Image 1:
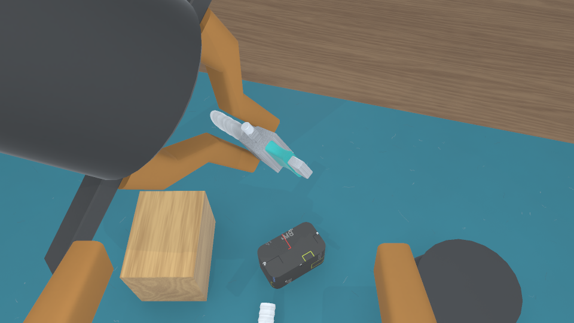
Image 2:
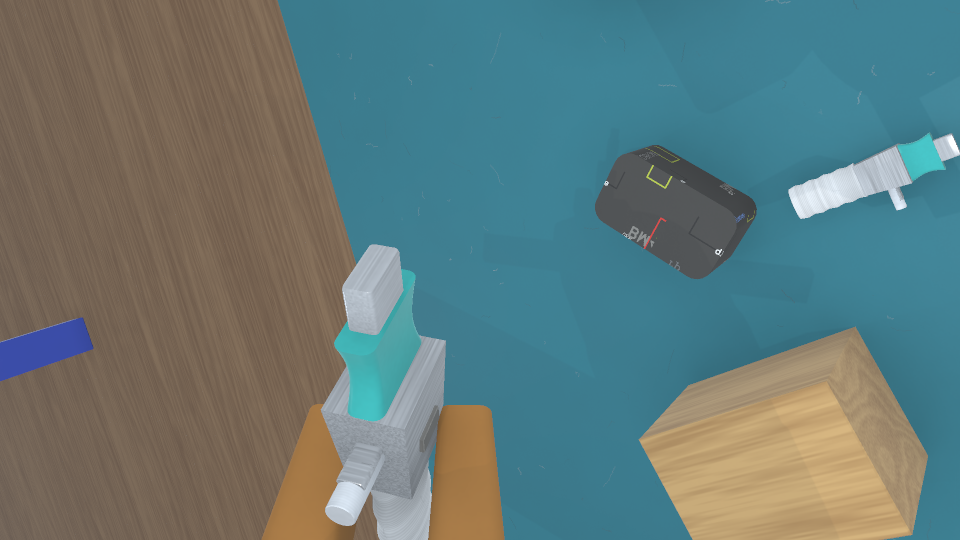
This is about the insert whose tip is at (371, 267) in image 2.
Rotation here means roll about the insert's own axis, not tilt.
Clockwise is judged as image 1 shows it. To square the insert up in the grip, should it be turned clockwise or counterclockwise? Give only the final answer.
Counterclockwise

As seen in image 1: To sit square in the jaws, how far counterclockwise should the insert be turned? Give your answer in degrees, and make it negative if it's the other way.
15

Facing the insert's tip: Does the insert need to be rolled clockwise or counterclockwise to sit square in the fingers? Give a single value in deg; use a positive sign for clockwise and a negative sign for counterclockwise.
-15

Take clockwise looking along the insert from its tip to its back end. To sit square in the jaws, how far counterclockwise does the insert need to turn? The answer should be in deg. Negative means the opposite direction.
15

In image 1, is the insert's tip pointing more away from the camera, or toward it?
Toward
